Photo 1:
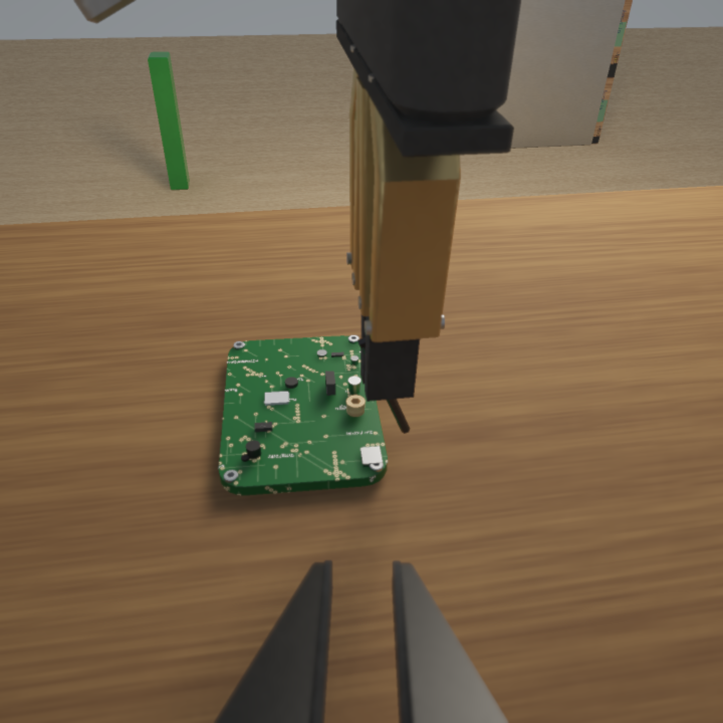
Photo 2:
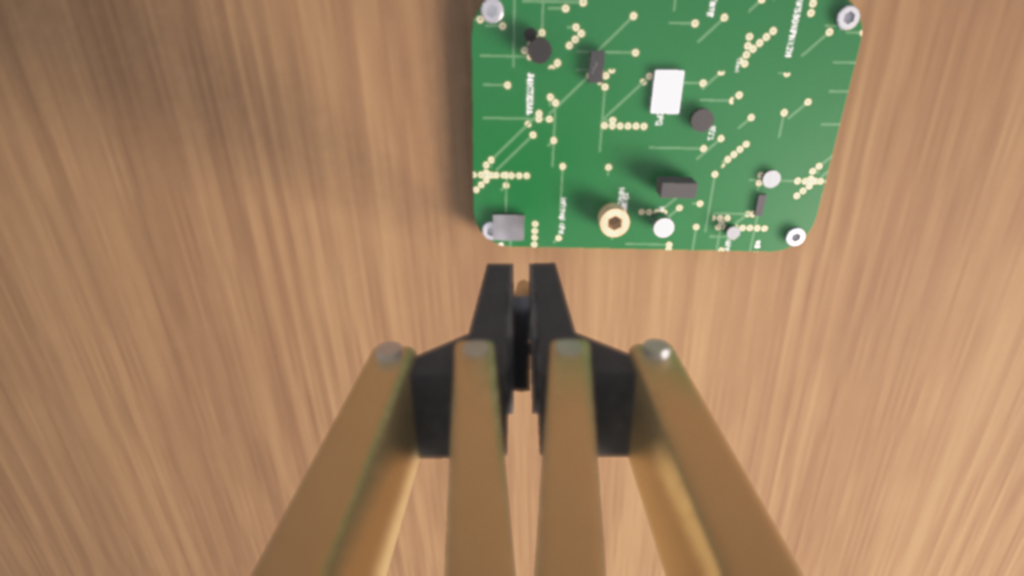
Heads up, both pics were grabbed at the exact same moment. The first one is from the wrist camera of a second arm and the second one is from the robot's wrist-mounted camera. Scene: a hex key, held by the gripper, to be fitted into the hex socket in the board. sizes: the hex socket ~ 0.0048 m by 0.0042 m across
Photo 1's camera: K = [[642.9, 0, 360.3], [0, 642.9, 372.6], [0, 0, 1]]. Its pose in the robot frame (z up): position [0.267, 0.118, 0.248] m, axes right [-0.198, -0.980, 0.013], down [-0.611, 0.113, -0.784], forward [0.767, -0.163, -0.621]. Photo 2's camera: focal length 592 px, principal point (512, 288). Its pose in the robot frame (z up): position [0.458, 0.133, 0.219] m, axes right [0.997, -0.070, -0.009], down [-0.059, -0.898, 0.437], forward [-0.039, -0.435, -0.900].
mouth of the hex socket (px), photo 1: (355, 401)
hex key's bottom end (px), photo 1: (406, 430)
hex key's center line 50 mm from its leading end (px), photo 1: (365, 344)
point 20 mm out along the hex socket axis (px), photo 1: (356, 366)
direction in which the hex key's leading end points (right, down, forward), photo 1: [0.34, 0.69, 0.63]
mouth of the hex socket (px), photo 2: (614, 223)
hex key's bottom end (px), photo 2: (523, 285)
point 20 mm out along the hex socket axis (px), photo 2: (626, 249)
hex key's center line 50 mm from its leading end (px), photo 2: (521, 304)
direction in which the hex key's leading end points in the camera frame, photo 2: [0.03, -0.08, 1.00]
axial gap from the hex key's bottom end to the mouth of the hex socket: 4 mm
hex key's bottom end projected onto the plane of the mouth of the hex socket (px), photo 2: (523, 279)
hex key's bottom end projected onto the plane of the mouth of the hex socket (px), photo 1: (405, 438)
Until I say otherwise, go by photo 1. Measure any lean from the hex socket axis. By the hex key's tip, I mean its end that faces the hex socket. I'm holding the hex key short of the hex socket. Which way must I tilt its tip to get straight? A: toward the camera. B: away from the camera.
A
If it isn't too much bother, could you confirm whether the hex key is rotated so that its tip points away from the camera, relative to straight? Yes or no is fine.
Yes
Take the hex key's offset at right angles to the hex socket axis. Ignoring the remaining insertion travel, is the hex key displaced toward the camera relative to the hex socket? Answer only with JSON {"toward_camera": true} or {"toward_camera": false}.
{"toward_camera": true}
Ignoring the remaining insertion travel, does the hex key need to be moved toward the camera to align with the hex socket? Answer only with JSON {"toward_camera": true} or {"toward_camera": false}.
{"toward_camera": false}
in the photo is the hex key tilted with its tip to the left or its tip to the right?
right
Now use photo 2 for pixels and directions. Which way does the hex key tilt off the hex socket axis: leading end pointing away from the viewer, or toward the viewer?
away
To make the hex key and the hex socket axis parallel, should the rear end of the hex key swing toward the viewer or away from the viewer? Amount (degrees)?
away, 21 degrees
